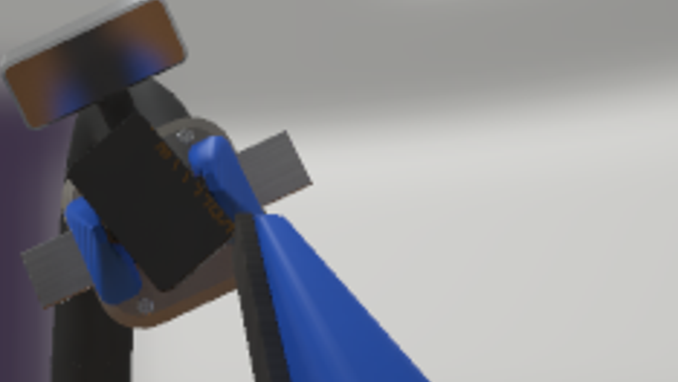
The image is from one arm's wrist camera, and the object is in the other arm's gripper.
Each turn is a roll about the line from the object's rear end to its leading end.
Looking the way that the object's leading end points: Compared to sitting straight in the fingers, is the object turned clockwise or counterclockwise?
Clockwise
